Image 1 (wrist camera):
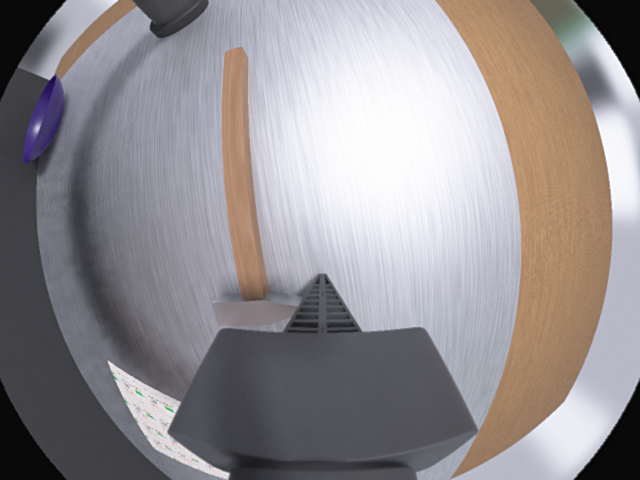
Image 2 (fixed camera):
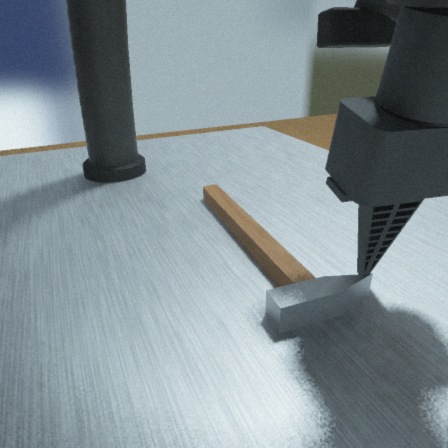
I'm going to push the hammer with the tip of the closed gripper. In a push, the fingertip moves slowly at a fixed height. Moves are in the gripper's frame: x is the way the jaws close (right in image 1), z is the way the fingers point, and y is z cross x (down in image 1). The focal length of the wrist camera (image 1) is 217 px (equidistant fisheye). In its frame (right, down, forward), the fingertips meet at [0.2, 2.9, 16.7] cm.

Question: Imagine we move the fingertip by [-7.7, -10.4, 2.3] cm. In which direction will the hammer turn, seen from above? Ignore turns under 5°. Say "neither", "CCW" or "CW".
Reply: CCW

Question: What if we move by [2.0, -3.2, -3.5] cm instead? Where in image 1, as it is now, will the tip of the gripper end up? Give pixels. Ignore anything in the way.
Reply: [356, 256]

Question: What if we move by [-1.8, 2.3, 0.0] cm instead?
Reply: [300, 300]

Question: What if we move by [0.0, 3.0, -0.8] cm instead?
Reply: [322, 314]

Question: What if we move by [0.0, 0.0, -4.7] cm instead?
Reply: [322, 314]

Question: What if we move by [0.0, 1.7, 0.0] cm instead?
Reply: [322, 295]

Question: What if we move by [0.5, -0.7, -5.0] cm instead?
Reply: [332, 307]
